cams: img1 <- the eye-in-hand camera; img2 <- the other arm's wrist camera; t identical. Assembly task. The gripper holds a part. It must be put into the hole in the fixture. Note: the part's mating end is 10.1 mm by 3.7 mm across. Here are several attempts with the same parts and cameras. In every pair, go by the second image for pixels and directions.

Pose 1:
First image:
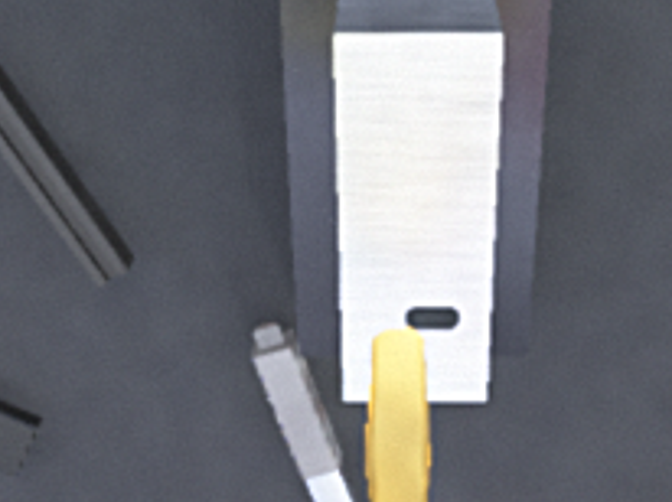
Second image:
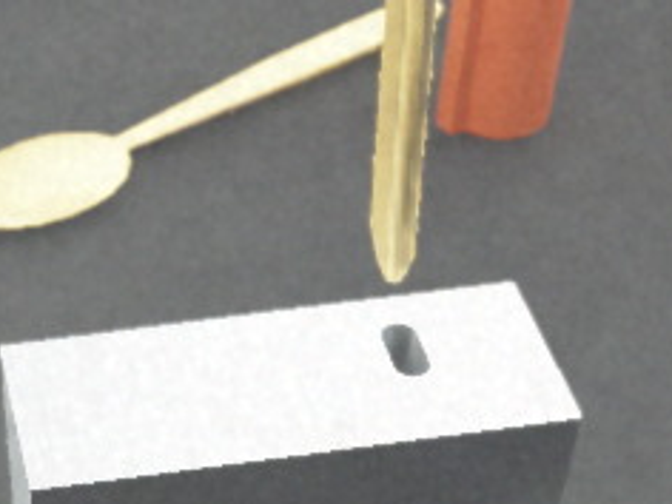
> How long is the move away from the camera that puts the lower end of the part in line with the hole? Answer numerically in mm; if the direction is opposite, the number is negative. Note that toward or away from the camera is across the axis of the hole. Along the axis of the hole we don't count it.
+9
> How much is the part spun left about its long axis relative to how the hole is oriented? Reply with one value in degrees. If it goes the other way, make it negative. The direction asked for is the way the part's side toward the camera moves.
0
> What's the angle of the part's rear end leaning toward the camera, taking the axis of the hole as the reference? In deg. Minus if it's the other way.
+1
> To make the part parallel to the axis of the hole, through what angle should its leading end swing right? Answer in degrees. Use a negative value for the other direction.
-2
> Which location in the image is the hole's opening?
(405, 349)
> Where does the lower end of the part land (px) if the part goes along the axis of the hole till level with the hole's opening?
(374, 386)
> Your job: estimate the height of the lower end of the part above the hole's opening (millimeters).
19 mm

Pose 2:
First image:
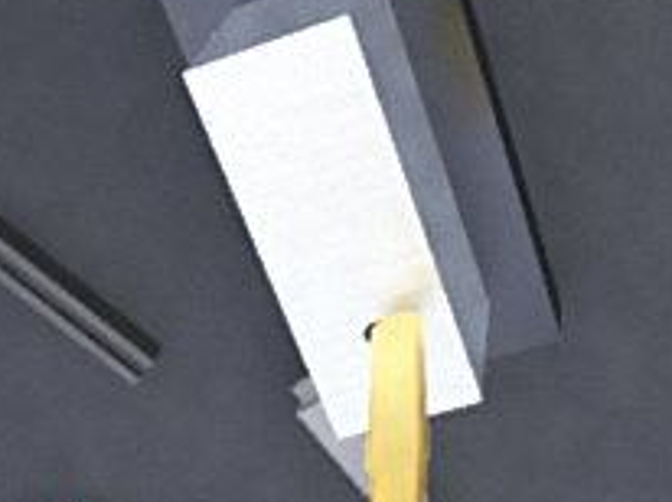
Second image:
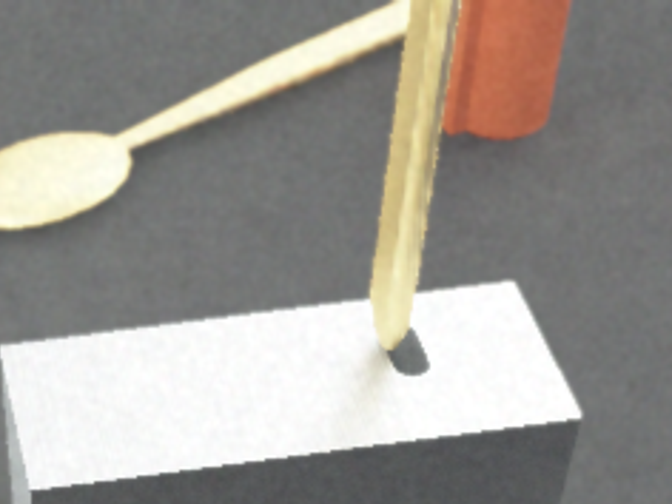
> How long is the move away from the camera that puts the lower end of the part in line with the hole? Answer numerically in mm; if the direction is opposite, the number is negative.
-1
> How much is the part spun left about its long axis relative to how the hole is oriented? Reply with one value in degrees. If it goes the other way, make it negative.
0
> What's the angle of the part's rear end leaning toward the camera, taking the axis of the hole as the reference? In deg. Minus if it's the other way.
-5
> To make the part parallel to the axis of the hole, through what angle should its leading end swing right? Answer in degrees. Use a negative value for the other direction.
+1
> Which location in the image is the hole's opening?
(405, 349)
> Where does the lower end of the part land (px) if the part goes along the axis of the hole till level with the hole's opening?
(385, 343)
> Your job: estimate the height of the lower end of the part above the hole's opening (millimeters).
1 mm

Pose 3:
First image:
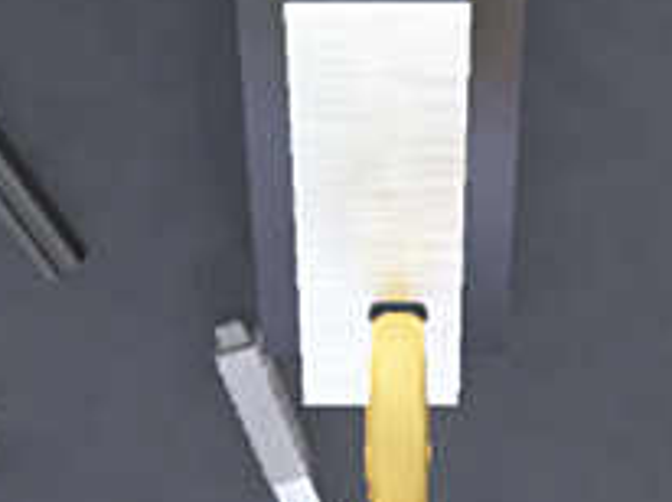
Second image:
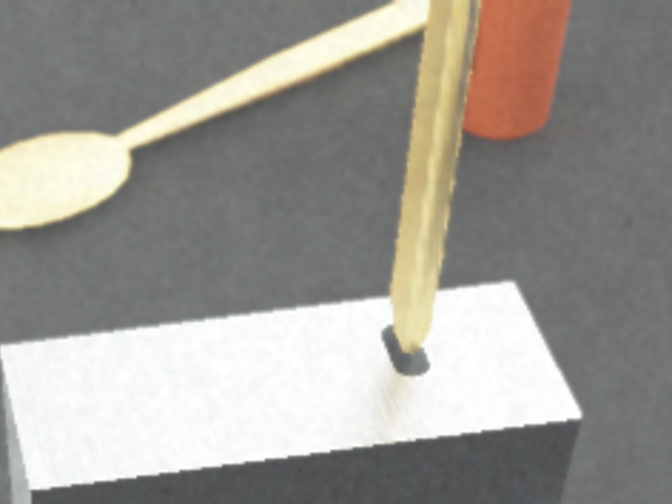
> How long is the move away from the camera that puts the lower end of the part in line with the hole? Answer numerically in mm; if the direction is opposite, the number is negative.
0
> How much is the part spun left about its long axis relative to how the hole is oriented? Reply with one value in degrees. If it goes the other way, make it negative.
0
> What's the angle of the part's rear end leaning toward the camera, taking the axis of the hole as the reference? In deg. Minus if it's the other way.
0
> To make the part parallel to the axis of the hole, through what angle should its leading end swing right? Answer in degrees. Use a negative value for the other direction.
0
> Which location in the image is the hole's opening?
(405, 349)
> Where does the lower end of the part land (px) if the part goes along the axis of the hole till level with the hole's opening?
(405, 349)
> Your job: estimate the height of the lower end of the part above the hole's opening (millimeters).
2 mm

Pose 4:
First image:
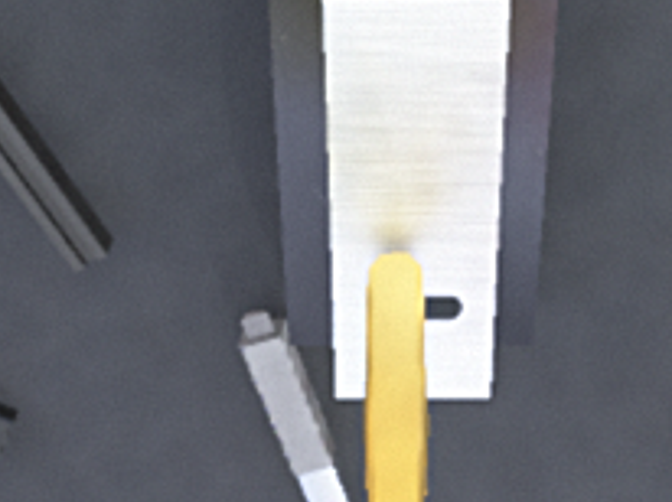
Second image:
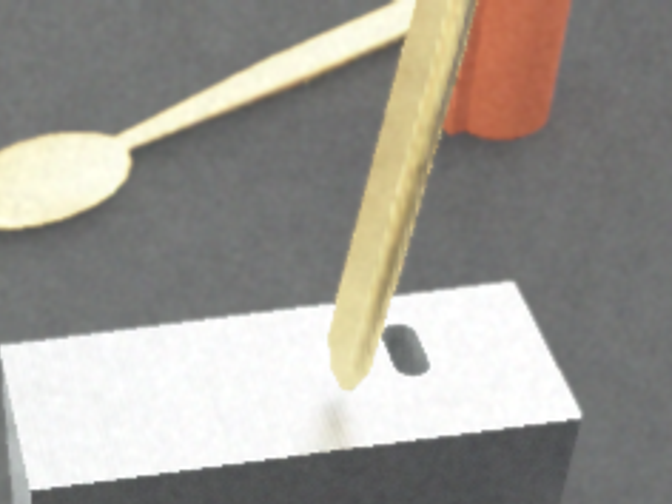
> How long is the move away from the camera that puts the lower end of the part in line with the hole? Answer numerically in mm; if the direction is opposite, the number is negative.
+10
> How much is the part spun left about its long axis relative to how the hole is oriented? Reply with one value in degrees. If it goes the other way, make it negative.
-6
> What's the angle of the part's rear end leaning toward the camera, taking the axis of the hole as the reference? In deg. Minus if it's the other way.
-3
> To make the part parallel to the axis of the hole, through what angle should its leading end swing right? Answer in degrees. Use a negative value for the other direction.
+8
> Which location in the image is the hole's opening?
(405, 349)
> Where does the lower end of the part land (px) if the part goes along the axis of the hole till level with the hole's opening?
(340, 391)
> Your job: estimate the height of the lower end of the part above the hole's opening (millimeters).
2 mm
